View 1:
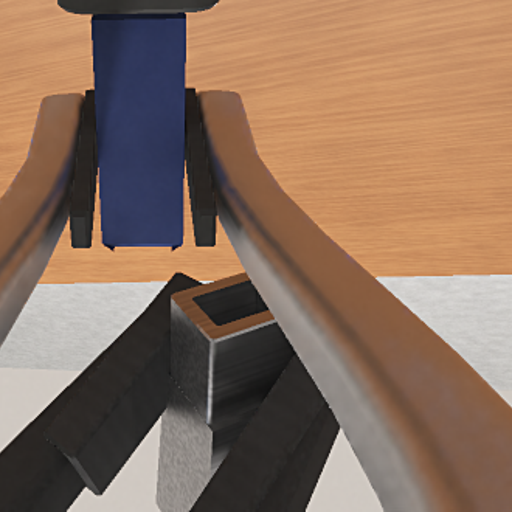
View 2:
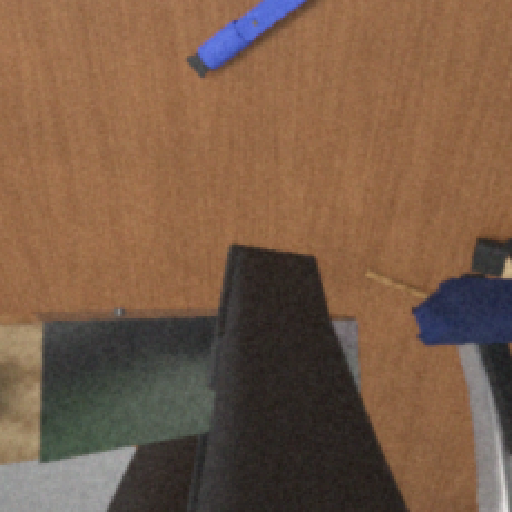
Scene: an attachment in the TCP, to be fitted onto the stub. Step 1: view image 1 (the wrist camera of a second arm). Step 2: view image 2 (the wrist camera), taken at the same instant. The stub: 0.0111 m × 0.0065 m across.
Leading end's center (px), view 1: (239, 300)
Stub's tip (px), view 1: (142, 239)
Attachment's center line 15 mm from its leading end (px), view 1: (234, 380)
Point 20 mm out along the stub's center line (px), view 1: (144, 347)
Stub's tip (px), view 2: (429, 312)
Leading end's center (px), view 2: (333, 350)
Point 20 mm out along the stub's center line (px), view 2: (313, 314)
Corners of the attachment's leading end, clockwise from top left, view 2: (308, 310), (358, 316), (362, 398), (310, 381)
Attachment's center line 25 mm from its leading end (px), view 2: (185, 364)
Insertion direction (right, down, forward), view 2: [0.92, 0.08, 0.38]
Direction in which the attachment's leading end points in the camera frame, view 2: [0.91, 0.04, 0.41]
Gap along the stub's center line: 10.4 mm
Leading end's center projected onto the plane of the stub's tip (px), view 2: (387, 348)
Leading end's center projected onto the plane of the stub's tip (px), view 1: (242, 241)

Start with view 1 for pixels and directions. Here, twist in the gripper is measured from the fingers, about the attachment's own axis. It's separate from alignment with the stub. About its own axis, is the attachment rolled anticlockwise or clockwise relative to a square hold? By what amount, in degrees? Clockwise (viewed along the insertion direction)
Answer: 23° anticlockwise

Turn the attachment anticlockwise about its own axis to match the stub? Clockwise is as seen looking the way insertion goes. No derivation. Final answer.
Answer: Yes

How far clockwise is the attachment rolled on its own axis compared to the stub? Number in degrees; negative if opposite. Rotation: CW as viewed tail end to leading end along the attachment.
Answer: +27

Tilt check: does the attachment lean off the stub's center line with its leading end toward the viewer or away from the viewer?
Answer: Away

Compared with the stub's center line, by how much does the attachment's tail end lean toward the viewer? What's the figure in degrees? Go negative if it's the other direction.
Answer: +3
